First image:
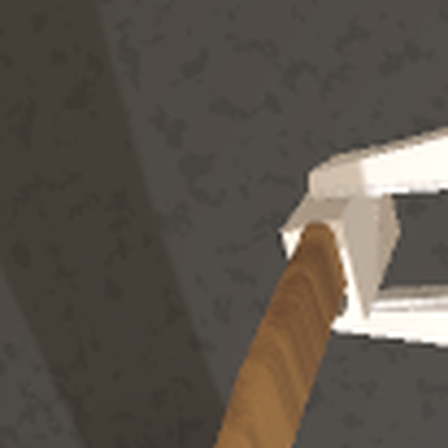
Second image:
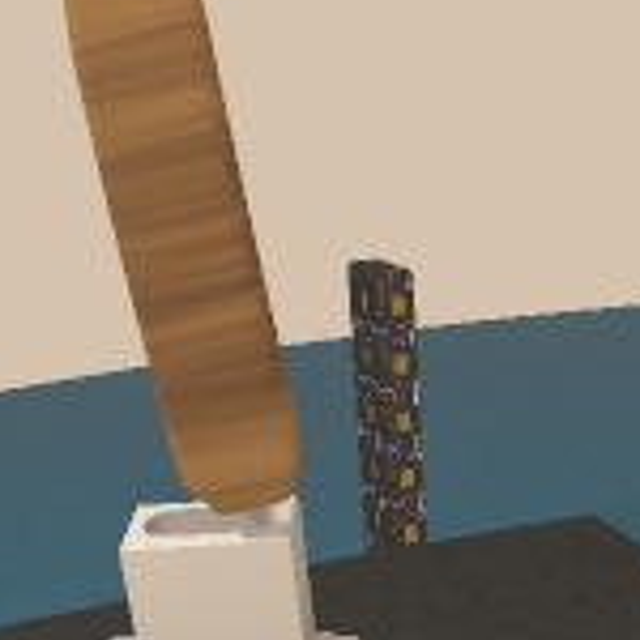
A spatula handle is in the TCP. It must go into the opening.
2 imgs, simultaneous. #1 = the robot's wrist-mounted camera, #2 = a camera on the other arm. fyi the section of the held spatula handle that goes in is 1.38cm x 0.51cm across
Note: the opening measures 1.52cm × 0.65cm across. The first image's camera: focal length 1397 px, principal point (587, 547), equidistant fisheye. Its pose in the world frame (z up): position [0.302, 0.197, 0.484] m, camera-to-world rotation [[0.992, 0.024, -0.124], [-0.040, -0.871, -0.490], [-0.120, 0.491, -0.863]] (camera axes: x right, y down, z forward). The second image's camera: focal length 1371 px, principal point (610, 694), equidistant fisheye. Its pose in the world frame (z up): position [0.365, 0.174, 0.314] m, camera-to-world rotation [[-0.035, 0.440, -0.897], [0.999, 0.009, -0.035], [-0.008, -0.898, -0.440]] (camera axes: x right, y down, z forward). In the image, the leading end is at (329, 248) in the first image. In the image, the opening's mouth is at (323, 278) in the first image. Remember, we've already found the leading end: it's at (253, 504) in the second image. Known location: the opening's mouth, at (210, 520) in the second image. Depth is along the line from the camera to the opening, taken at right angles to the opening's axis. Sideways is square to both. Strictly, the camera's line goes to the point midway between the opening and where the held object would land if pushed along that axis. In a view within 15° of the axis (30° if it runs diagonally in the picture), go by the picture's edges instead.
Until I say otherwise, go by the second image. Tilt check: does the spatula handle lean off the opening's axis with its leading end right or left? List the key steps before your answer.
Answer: Leading end at (253, 504)
50 mm back along its center line: (140, 42)
If it were straight, that would be at (206, 32)
The difference has a component of 67.1 px left
At about 10.49 px/mm, that's 67.1 / 10.49 = 6.4 mm
Its back end leans asin(6.4 / 50) = 7° that way, so its leading end points right
Answer: right

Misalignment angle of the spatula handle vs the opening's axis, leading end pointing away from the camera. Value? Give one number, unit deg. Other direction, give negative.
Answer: -5

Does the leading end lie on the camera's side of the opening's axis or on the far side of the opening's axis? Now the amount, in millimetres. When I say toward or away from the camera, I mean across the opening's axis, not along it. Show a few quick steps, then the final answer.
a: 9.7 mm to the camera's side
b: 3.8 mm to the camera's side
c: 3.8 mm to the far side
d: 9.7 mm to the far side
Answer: The second image: leading end at (253, 504), opening at (210, 520)
The first image: leading end at (329, 248), opening at (323, 278)
Let g be the gap along the axis, d the offset away from the second image's camera, and s the offset to the right in the second image
s ≈ 4.9 mm
In the second image it looks 0.9 mm out along the axis: 0.9 g + 0.44 d - 0.01 s = 0.9
In the first image it looks -1.4 mm across the axis (right is positive): -0.63 d - 0.78 s = -1.4
Solving: g = 2.9 mm, d = -3.8 mm
Answer: b
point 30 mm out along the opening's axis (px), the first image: (294, 337)
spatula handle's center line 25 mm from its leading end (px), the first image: (301, 318)
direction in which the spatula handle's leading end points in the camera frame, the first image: [0.01, -0.60, 0.80]
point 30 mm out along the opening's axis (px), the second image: (176, 258)
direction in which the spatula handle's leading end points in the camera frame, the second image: [0.14, 0.84, 0.52]
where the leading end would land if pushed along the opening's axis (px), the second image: (256, 528)
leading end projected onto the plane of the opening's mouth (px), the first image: (331, 243)

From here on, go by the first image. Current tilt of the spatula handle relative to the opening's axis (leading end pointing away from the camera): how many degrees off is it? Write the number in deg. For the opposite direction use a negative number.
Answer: -9
